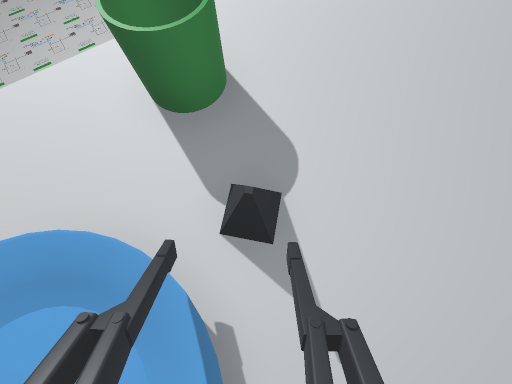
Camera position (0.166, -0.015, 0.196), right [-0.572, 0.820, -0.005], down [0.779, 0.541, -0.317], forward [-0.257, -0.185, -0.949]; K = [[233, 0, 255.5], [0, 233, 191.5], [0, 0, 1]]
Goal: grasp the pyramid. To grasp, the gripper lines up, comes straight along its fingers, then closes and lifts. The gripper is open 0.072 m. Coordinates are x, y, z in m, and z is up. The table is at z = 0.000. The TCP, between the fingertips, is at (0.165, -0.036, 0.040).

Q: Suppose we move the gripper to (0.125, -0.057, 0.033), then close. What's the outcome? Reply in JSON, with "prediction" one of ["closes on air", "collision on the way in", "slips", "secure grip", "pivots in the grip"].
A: {"prediction": "secure grip"}

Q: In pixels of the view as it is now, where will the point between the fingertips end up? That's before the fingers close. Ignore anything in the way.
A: (241, 187)
